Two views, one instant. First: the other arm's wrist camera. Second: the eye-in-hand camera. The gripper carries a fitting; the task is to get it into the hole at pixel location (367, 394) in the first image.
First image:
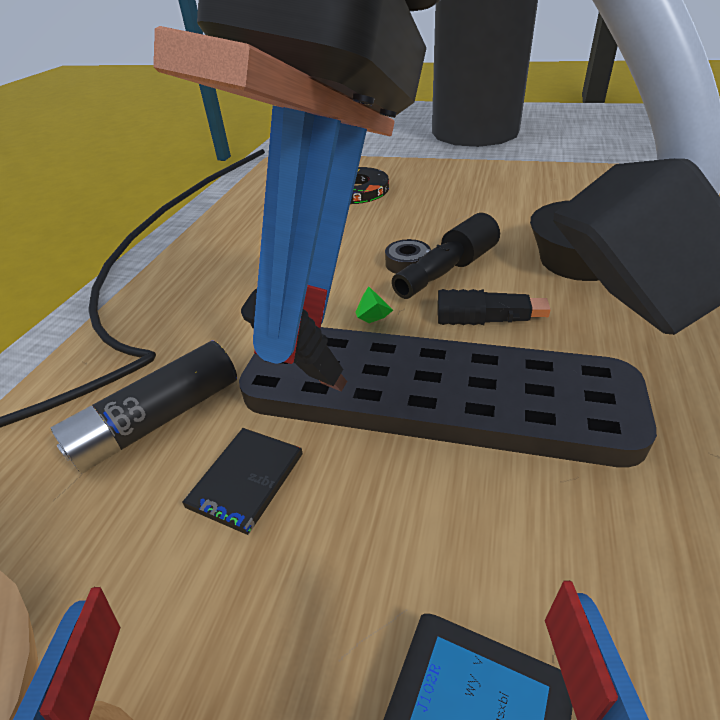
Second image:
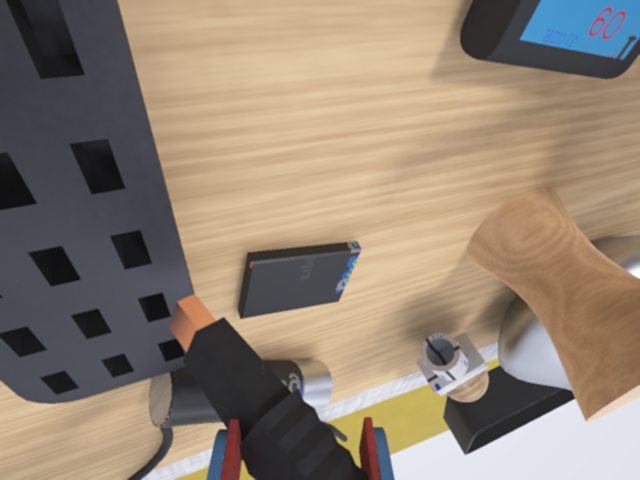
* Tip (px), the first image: (334, 382)
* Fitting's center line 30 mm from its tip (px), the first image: (301, 344)
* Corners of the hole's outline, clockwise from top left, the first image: (356, 387), (382, 391), (379, 401), (352, 398)
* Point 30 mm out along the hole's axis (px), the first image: (363, 336)
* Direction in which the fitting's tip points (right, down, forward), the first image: [0.34, 0.46, 0.82]
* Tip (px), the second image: (181, 310)
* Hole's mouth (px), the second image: (132, 250)
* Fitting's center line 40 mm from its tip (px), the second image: (295, 459)
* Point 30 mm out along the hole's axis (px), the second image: (145, 372)
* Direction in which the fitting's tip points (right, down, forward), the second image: [-0.67, -0.67, 0.32]
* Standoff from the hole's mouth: 11.2 mm
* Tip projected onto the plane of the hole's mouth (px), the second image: (174, 273)
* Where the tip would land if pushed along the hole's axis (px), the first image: (337, 403)

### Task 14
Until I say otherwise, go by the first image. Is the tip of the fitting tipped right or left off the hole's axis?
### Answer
Right

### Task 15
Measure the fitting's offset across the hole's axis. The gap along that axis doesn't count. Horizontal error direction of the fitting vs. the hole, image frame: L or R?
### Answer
L

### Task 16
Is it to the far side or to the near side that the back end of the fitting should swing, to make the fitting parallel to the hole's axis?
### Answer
Far side

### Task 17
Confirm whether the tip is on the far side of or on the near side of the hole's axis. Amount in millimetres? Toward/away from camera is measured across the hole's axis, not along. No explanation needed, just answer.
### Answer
Near side, 3.0 mm

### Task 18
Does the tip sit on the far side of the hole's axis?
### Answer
No

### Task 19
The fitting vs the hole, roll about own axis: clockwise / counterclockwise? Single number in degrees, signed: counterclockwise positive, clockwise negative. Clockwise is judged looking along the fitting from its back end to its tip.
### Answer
-20.6

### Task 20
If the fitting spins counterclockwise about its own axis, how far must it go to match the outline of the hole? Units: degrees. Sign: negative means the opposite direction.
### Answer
+20.6

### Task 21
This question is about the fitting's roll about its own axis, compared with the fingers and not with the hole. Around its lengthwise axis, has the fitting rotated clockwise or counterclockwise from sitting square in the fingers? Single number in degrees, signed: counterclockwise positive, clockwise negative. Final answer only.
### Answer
-30.9

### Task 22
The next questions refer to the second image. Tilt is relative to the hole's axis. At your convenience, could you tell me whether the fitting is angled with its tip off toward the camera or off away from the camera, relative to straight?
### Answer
Toward

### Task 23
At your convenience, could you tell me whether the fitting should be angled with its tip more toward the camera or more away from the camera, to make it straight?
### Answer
Away
